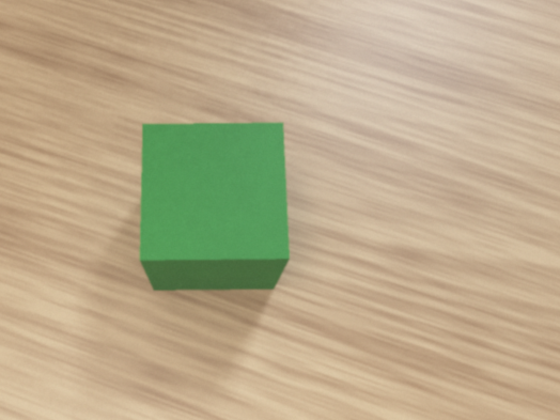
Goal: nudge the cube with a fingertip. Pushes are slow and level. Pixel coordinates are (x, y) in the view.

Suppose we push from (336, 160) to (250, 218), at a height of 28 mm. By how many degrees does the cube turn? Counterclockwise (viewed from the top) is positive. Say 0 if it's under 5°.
-19
